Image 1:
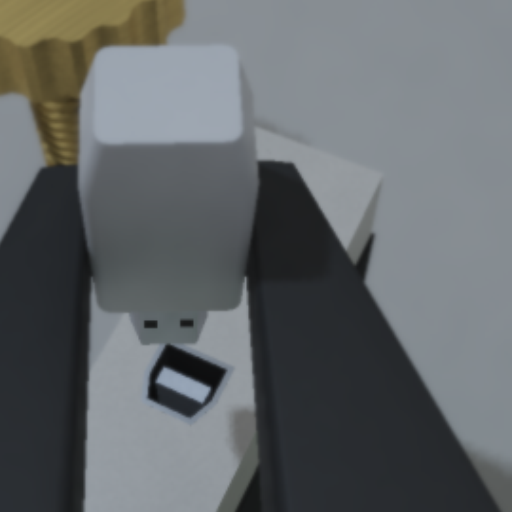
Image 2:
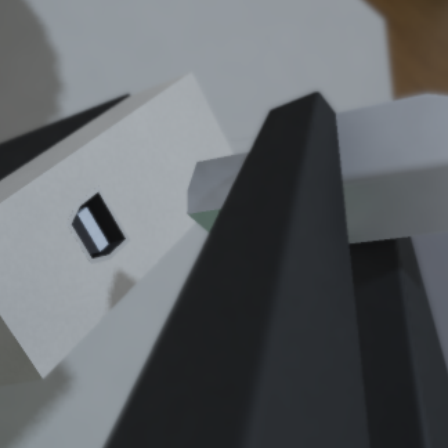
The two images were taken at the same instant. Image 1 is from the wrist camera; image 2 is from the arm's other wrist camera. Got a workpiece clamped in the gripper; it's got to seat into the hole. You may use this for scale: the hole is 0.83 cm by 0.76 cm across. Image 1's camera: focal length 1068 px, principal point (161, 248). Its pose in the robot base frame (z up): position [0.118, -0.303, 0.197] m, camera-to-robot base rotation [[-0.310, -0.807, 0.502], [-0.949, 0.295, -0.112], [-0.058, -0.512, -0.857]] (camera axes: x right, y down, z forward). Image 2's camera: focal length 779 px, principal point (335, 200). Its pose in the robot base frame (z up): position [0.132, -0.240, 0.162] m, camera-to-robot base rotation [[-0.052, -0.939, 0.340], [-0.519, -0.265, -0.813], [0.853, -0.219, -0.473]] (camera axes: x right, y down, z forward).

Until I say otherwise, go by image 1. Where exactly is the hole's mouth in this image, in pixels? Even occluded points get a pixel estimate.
(182, 382)

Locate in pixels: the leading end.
(168, 312)

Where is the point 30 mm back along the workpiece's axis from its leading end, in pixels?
(167, 161)

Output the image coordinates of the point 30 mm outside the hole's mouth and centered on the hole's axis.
(170, 257)

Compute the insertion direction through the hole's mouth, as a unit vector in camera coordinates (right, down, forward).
[0.06, 0.51, 0.86]

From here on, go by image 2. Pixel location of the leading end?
(206, 202)

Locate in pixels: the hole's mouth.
(97, 228)

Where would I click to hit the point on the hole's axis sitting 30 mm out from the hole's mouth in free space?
(264, 180)

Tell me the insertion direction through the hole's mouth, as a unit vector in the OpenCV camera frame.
[-0.85, 0.22, 0.47]

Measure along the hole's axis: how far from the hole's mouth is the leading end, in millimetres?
21.4 mm

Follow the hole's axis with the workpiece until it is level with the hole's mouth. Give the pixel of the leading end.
(91, 234)

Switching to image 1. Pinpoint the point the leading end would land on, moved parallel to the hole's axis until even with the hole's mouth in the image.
(177, 393)

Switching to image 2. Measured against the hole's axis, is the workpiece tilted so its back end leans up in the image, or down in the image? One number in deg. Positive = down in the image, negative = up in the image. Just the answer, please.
5

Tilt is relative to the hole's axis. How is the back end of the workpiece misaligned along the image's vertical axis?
Tilted down

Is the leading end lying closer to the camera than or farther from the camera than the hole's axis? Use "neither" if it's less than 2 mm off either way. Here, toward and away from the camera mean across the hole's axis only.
neither

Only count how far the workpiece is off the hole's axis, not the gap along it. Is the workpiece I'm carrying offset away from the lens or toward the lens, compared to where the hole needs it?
It's offset toward the lens.

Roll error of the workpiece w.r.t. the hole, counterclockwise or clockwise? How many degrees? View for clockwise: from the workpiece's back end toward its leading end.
Counterclockwise, 28°

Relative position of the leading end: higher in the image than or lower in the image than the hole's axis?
Lower
